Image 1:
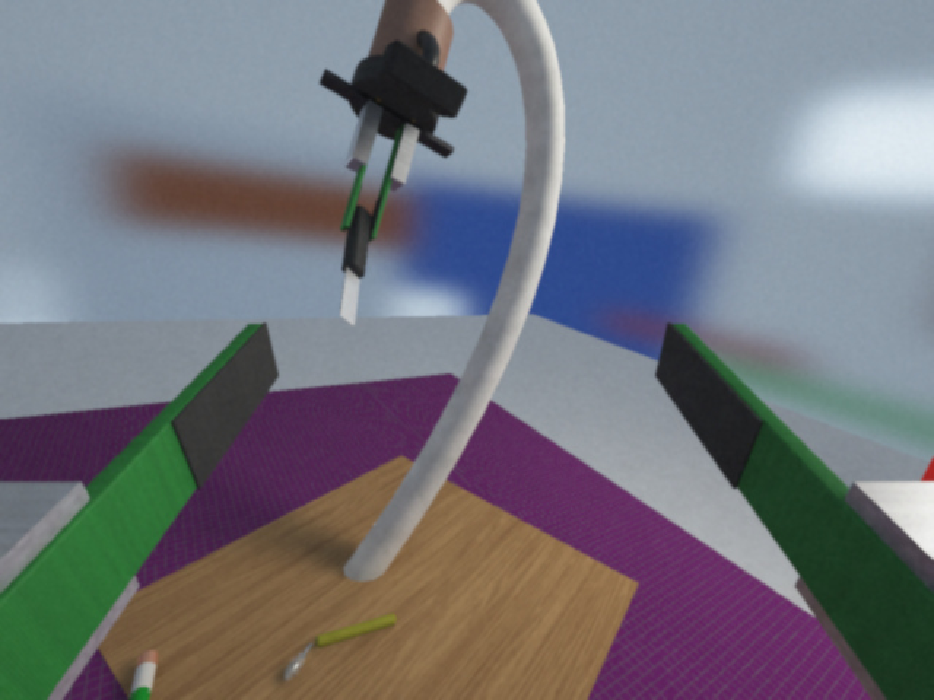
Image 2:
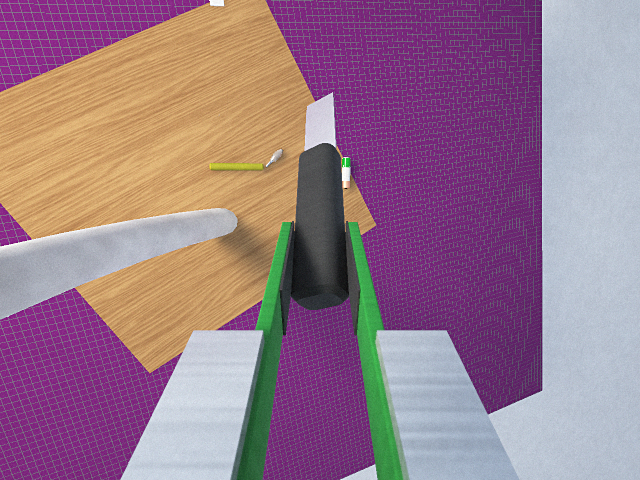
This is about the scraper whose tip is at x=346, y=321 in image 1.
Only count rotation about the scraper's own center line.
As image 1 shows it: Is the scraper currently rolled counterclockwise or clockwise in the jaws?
Clockwise
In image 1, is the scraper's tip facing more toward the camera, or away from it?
Toward
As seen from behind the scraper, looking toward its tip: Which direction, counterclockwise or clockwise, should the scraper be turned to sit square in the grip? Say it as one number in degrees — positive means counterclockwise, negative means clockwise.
-30
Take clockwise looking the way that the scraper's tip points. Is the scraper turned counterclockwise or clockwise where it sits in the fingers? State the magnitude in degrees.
Counterclockwise, 30°
